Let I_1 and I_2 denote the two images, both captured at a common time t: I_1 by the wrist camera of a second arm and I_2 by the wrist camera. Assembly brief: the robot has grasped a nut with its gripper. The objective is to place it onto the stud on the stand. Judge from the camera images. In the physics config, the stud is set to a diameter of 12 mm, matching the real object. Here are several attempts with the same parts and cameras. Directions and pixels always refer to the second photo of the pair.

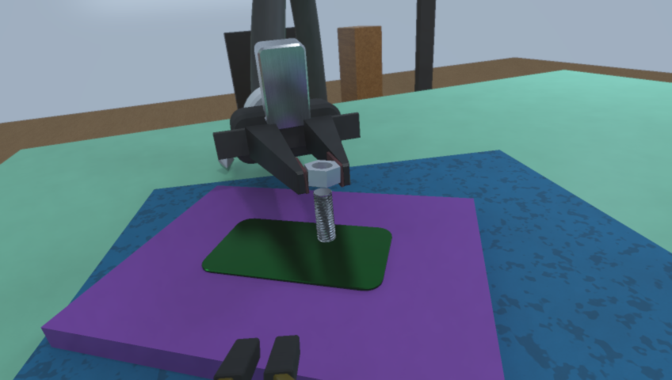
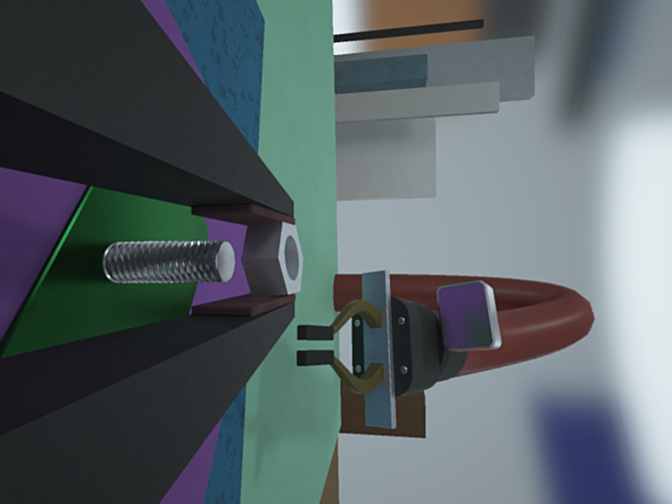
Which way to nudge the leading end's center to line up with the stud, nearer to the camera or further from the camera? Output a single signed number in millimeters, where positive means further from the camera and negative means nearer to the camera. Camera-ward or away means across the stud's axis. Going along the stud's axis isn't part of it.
-2.7
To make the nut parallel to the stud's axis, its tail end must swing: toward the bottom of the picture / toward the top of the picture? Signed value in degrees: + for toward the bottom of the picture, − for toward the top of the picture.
+4.1
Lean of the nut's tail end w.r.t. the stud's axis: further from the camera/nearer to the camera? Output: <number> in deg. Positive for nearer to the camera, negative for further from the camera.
+2.3

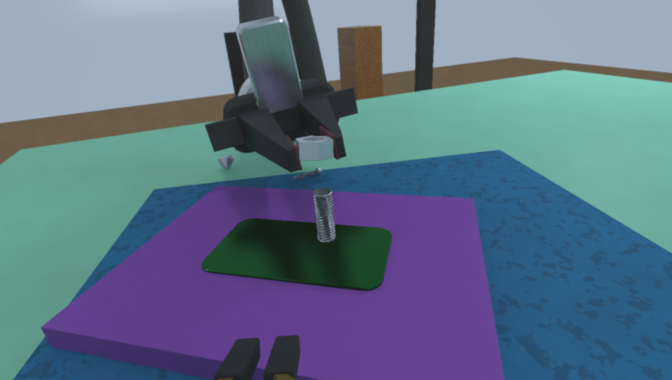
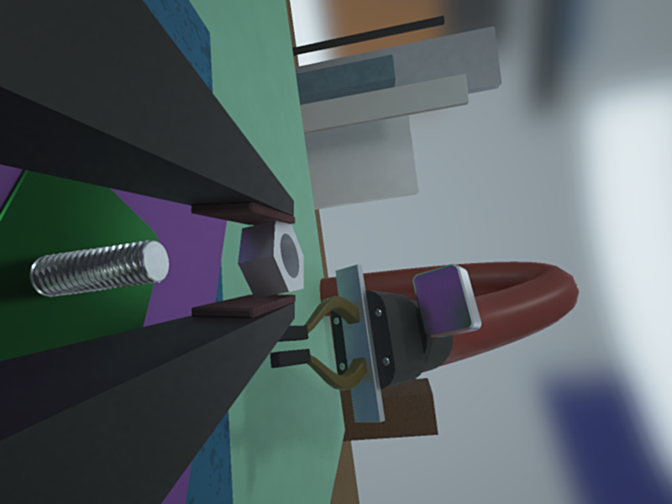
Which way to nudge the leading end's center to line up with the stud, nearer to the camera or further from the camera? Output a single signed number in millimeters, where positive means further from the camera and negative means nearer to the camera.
-6.3
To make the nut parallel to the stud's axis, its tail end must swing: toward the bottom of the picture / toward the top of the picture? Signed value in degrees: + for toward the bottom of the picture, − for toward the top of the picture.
+4.6
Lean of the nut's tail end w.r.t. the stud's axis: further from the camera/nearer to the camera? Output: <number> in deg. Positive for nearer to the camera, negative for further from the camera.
+6.4

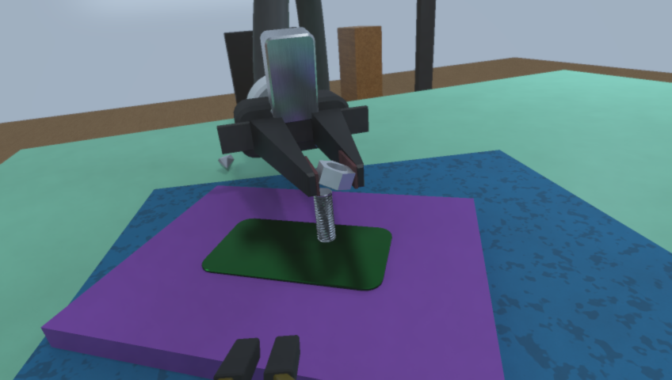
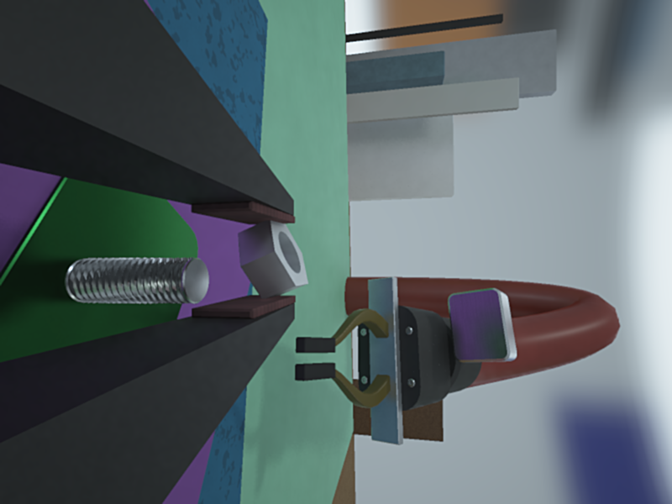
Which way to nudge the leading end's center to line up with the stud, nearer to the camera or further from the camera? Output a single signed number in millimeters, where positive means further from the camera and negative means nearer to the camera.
-13.1
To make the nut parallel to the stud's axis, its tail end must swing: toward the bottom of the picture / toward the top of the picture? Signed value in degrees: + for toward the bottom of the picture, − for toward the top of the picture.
+21.7
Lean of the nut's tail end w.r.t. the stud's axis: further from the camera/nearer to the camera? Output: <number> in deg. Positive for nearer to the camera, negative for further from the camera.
+1.4

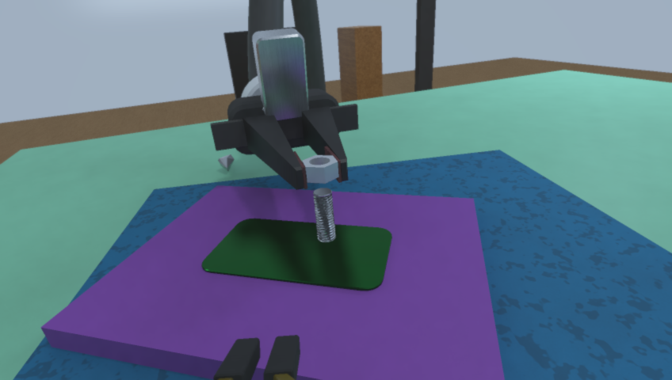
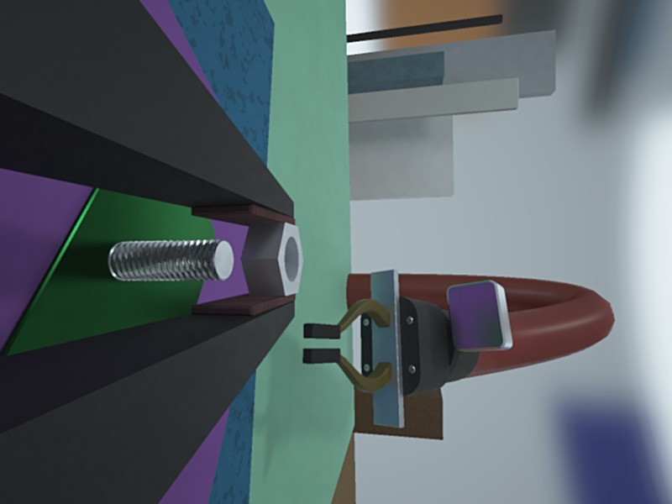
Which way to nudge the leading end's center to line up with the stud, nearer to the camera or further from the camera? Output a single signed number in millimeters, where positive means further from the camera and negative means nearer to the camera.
0.0
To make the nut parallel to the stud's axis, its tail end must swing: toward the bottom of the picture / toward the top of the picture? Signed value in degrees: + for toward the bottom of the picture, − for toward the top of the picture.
0.0
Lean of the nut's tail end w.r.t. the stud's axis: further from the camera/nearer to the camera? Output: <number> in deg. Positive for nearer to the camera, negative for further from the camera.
0.0
